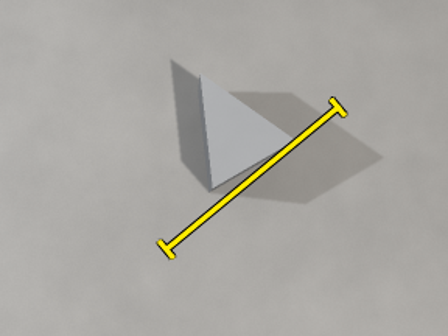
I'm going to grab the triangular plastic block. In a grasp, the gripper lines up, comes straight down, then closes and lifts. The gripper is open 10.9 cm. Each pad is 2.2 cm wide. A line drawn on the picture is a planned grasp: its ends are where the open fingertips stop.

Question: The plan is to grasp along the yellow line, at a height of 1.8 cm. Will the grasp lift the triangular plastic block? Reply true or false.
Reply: true
